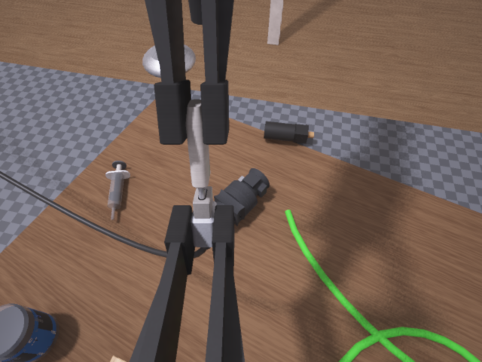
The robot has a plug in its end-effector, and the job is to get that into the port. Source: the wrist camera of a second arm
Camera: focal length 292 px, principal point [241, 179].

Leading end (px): [202, 193]
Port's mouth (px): [202, 194]
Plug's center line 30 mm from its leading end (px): [197, 125]
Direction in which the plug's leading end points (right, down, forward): [0.00, 0.85, 0.52]
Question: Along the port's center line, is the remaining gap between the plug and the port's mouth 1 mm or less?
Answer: Yes
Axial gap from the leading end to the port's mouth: 0 mm
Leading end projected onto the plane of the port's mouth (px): [202, 194]
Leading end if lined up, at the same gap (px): [202, 193]
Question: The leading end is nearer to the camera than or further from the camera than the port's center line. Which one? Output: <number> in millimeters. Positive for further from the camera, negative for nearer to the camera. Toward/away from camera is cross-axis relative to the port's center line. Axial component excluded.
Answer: 0
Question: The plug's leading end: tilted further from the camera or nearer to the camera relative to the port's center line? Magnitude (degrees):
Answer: 0 degrees
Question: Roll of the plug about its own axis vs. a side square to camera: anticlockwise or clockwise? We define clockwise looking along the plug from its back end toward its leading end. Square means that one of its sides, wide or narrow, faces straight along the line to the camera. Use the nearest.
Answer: Clockwise
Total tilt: 0 degrees
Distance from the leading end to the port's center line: 0 mm
